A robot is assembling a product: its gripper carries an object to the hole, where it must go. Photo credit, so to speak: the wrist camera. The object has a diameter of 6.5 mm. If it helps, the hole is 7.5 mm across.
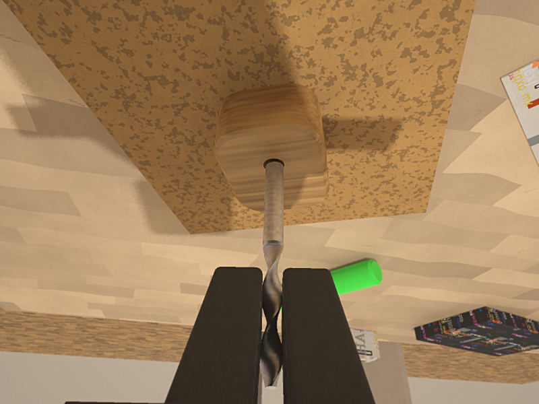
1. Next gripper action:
It's lined up and straight, so slide it straight in.

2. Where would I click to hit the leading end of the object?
(274, 166)

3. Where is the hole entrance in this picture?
(273, 165)

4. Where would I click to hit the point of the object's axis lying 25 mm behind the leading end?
(273, 227)

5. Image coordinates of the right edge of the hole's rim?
(284, 165)

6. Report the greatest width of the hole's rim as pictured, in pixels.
21

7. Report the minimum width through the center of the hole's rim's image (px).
13

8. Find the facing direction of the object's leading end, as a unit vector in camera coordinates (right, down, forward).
[0.02, -0.83, 0.56]

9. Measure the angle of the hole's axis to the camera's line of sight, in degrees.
50.3

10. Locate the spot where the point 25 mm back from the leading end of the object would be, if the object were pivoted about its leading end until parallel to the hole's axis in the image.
(273, 227)

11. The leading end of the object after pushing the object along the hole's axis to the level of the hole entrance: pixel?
(274, 165)
